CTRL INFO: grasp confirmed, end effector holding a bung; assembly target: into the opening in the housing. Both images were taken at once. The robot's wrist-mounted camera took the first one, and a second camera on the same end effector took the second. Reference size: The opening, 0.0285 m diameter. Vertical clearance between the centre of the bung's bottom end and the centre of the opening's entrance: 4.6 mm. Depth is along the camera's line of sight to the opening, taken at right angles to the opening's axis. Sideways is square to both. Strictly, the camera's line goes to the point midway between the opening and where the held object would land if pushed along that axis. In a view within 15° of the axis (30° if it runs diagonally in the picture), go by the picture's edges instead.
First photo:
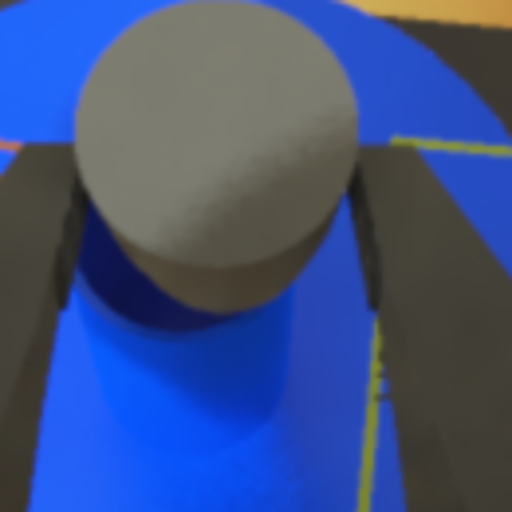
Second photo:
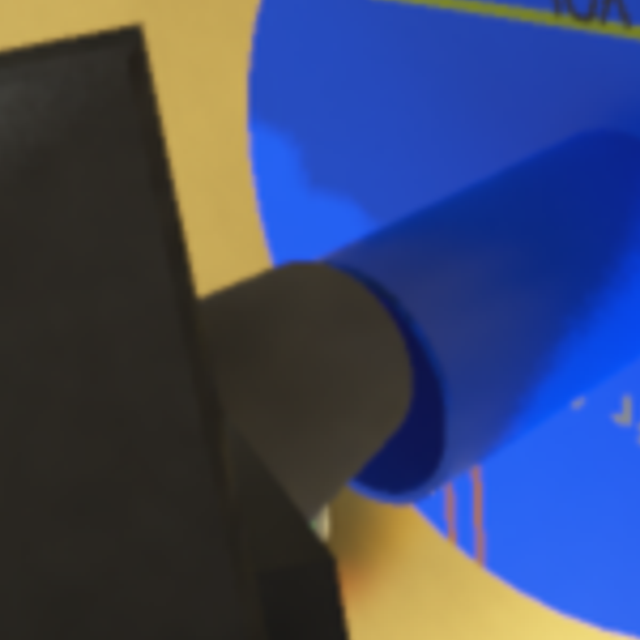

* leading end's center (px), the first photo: (224, 223)
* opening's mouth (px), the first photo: (180, 232)
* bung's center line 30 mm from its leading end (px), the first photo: (218, 153)
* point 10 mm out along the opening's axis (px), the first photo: (177, 198)
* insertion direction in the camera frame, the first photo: [0.00, 0.61, 0.80]
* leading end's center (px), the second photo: (325, 355)
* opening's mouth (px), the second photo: (357, 385)
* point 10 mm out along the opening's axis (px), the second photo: (295, 419)
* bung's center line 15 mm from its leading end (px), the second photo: (244, 412)
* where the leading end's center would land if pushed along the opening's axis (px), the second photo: (353, 340)
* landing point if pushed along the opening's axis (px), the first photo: (225, 237)
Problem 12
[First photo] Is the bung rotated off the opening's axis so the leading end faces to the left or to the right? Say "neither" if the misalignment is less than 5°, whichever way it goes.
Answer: neither
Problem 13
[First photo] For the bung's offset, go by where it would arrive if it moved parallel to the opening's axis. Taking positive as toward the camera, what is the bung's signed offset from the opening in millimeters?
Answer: +1.2 mm
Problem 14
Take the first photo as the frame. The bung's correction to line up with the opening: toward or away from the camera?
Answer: Away
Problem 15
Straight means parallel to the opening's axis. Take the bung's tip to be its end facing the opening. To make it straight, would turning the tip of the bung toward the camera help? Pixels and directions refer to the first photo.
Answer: Yes
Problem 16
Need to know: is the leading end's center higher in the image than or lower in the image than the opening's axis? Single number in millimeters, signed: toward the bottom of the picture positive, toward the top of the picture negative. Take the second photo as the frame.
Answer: -4.8
